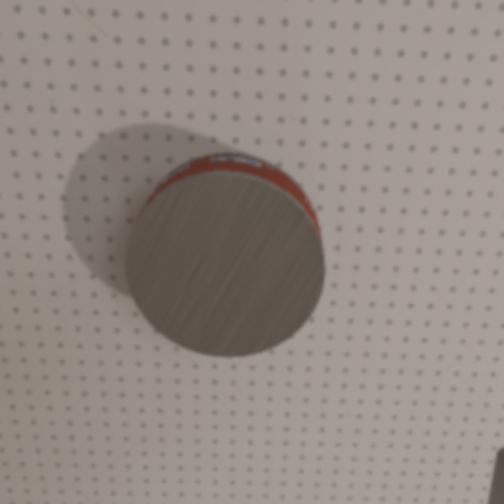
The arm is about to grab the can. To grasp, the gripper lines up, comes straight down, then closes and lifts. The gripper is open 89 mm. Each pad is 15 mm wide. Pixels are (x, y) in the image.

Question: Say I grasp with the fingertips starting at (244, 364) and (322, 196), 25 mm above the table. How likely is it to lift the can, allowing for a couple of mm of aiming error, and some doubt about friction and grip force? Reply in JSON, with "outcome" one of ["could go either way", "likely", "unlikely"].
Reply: {"outcome": "could go either way"}
